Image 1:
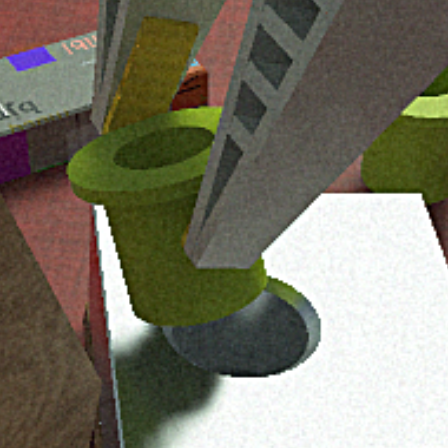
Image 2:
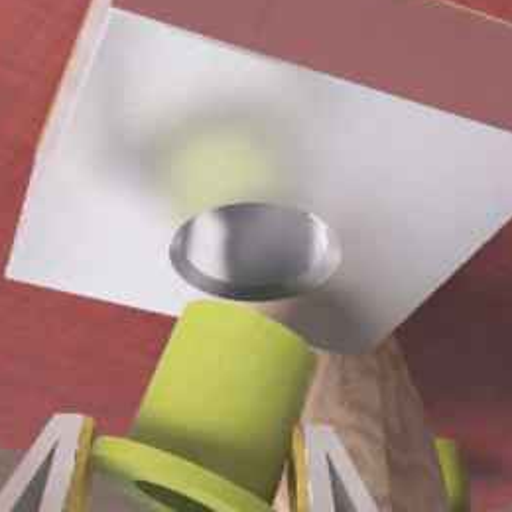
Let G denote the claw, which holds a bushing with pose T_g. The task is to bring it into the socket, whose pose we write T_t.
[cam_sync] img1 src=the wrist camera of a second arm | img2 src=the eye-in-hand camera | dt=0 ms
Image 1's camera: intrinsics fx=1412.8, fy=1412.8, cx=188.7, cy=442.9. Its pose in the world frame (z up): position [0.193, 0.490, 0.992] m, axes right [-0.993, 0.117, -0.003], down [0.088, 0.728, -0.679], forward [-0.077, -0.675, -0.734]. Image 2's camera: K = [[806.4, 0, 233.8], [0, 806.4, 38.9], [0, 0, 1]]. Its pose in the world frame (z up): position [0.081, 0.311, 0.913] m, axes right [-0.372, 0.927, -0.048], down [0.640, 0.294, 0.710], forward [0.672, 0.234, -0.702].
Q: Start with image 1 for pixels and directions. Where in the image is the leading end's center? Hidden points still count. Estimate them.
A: [199, 291]
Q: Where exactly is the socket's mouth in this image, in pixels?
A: [241, 322]
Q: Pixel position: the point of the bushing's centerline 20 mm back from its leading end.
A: [164, 151]
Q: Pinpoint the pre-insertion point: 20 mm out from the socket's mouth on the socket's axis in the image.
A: [257, 205]
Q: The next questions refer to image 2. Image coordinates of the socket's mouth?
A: [254, 255]
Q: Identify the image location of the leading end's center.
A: [249, 337]
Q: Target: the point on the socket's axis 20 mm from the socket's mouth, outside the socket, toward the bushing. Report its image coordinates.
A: [254, 409]
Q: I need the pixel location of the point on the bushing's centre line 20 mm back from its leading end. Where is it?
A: [187, 500]
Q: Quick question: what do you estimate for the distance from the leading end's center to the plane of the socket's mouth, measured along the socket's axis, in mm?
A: 8 mm
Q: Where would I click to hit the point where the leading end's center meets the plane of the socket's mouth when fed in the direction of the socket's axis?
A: [249, 285]
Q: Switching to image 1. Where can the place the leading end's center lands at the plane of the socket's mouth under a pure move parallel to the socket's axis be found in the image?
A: [194, 333]
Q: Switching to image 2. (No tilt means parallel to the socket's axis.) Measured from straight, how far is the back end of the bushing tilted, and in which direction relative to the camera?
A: 8°, away from the camera
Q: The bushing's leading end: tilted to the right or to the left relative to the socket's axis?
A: right
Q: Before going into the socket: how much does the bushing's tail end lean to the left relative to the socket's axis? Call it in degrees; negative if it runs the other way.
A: 20
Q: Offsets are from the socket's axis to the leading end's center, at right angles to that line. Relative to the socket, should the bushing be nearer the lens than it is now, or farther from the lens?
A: Nearer
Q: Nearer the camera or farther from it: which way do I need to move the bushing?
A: Nearer the camera.
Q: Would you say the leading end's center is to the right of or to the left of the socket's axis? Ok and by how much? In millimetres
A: left, 1 mm
